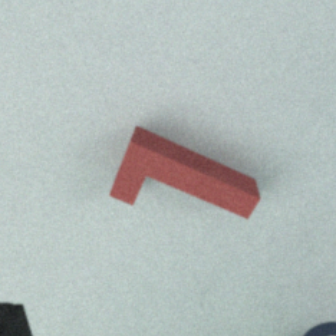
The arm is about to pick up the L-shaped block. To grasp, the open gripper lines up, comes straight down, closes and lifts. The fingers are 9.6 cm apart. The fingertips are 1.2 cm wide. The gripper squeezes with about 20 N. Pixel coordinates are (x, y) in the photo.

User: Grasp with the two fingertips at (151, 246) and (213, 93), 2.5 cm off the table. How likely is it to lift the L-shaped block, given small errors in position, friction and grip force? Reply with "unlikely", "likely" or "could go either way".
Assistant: could go either way
